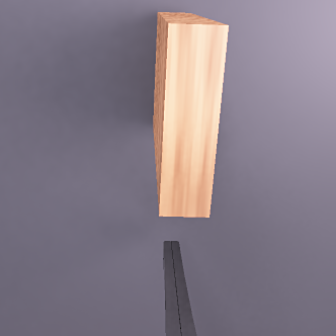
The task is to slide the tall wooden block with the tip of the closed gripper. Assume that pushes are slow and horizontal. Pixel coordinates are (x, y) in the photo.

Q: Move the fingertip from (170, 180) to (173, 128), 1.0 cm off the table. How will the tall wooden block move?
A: It slides along with almost no turn.
